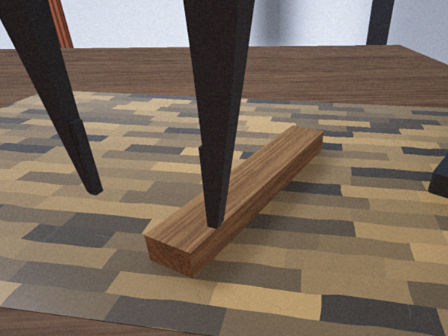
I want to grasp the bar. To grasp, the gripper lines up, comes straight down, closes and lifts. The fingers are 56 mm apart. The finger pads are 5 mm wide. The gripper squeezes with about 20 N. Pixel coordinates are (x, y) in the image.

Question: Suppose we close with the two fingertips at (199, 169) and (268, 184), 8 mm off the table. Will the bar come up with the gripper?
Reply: No
